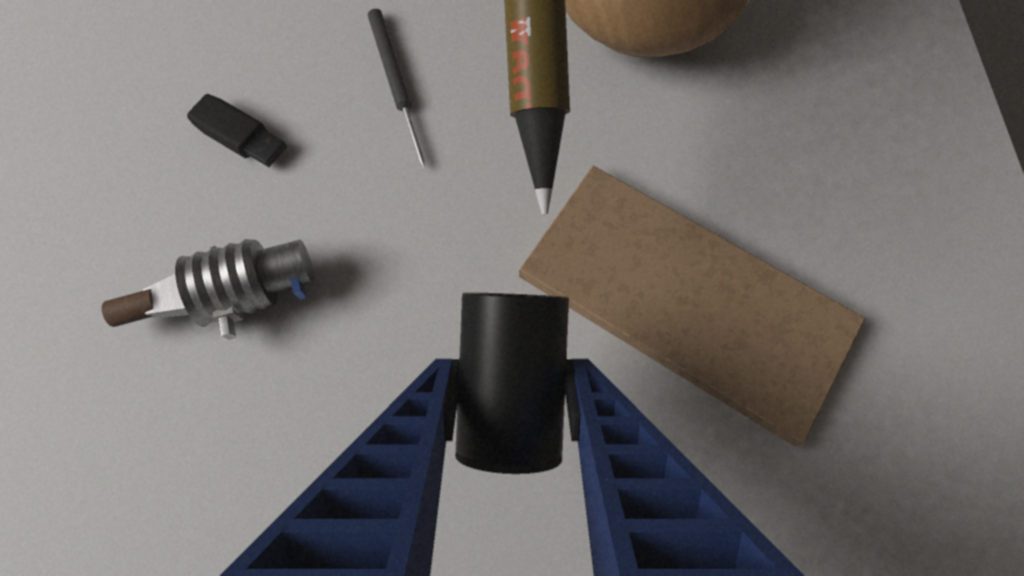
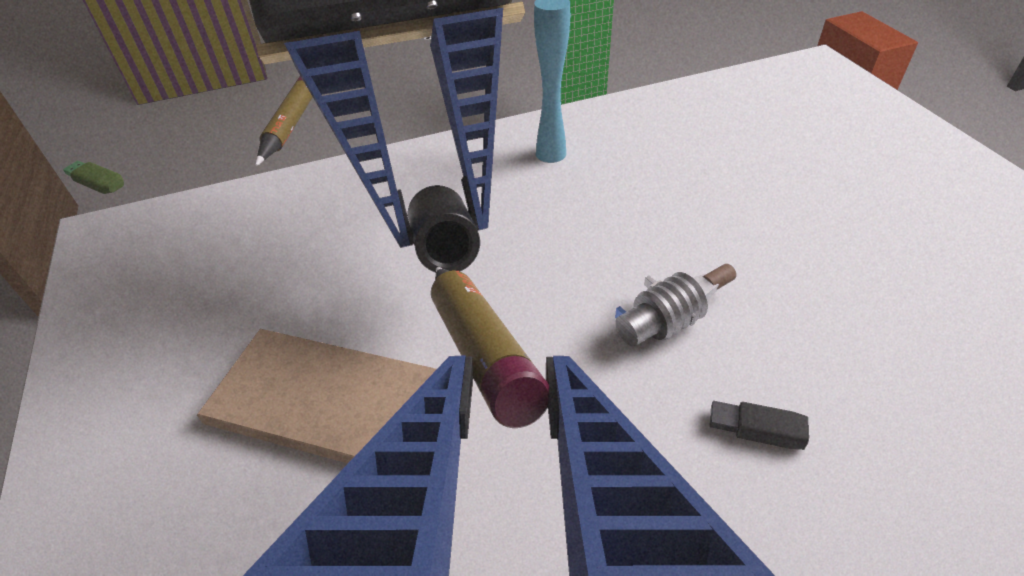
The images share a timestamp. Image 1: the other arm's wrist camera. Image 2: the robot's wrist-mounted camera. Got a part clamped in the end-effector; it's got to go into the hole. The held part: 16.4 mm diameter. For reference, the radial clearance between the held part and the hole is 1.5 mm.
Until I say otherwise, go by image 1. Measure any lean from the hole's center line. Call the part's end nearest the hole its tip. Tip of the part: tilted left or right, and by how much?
Right by 5°
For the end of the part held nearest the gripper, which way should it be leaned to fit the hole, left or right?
right
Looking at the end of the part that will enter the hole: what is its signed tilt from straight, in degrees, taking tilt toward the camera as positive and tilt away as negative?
-4°
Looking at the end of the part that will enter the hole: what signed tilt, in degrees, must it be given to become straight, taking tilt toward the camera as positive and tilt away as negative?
4°
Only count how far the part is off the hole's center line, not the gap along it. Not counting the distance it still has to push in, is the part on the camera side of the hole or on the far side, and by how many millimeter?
On the far side, 0.9 mm.
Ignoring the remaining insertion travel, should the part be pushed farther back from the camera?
No.
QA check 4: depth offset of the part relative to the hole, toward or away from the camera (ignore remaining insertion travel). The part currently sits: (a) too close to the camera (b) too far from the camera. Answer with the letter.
b
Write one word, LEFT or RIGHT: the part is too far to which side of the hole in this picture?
RIGHT
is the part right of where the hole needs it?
yes
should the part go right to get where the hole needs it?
no
